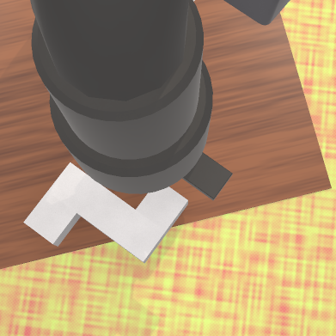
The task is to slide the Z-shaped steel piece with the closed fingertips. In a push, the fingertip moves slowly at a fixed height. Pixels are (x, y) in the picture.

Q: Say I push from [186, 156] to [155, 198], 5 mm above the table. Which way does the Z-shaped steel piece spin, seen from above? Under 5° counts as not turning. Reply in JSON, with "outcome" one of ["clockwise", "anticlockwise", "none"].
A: {"outcome": "clockwise"}
